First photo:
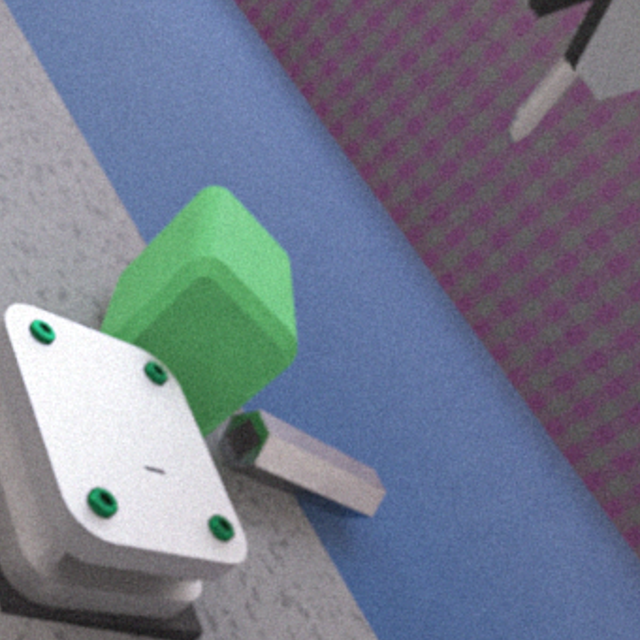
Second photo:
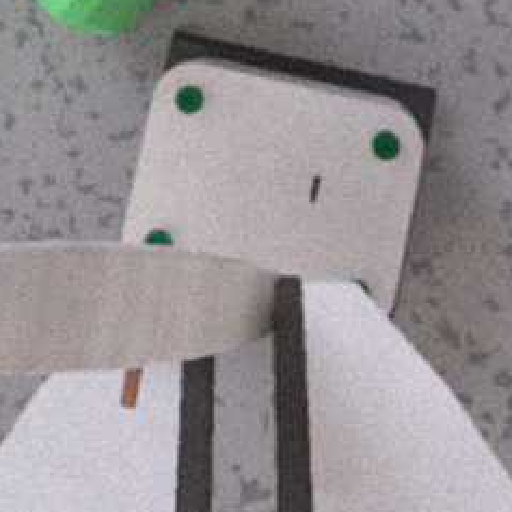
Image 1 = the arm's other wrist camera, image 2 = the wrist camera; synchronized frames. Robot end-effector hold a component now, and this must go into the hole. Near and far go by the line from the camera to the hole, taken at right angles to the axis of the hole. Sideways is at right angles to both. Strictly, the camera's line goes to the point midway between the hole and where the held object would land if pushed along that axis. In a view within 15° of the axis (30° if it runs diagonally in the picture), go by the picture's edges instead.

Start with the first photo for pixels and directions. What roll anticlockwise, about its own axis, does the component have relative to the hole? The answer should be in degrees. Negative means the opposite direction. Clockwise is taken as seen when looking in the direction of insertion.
6
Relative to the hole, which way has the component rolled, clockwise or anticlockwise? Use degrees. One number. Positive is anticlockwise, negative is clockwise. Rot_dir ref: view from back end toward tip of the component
6
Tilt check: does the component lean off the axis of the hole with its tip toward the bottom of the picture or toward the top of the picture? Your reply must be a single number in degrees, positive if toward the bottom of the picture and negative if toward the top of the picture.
7
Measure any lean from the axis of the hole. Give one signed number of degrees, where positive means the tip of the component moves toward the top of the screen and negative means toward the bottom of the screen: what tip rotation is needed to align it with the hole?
7
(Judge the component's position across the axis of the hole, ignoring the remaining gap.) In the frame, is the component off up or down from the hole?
down
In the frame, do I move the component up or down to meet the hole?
up
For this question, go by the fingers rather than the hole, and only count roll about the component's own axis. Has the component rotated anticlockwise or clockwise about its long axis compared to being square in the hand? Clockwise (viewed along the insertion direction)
clockwise
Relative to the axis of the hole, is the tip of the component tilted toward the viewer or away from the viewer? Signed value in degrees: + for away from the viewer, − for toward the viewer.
-20
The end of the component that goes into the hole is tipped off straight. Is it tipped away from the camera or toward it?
toward
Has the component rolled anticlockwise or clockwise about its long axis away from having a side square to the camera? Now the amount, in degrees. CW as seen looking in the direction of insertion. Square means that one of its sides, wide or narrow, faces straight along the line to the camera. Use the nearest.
clockwise, 32 degrees
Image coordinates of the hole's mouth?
x=155, y=470
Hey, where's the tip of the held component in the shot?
x=511, y=136
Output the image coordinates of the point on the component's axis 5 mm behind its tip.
x=547, y=92
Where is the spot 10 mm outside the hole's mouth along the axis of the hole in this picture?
x=202, y=423
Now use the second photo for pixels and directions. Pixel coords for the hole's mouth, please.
x=314, y=189
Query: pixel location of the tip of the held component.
x=303, y=301
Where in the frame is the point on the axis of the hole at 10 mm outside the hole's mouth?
x=312, y=203
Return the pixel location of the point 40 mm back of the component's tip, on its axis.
x=79, y=305
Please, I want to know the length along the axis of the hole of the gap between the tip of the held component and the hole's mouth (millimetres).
56.3 mm
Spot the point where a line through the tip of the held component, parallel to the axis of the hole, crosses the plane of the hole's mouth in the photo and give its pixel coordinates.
x=322, y=186
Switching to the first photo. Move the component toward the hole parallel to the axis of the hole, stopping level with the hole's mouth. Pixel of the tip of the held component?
x=160, y=476
